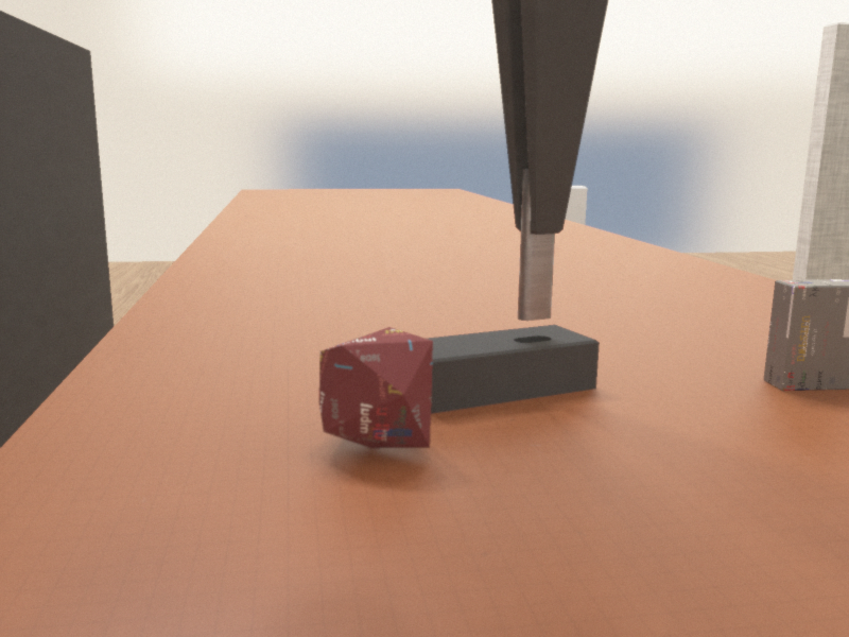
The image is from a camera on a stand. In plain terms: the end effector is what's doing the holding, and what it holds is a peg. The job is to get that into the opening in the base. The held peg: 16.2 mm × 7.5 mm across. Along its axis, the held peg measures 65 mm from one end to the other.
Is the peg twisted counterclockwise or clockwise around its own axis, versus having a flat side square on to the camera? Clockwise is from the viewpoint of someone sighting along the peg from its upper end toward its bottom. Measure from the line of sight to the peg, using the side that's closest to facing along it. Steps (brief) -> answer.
Across its bottom, its midline runs from (518, 319) to (549, 316)
Square to the camera, that would run from (516, 317) to (552, 318)
So it's rolled about 34° counterclockwise
=> counterclockwise
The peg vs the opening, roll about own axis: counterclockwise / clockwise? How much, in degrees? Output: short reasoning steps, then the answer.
Across its bottom, its midline runs from (518, 319) to (549, 316)
Matched to the opening, that would run from (518, 319) to (549, 316)
So it's rolled about 0°
=> 0°
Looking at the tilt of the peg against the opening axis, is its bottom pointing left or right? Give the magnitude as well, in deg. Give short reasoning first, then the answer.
Bottom at (534, 318)
30 mm back along its center line: (537, 251)
If it were straight, that would be at (537, 251)
The difference has a component of 0.0 px right
At about 2.32 px/mm, that's 0.0 / 2.32 = 0.0 mm
Its upper end leans asin(0.0 / 30) = 0° that way
=> 0°
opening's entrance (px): (532, 339)
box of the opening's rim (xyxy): [513, 335, 551, 343]
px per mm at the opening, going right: 2.3
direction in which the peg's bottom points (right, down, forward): [-0.01, 0.97, 0.23]
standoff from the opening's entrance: 9.5 mm
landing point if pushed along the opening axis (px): (533, 338)
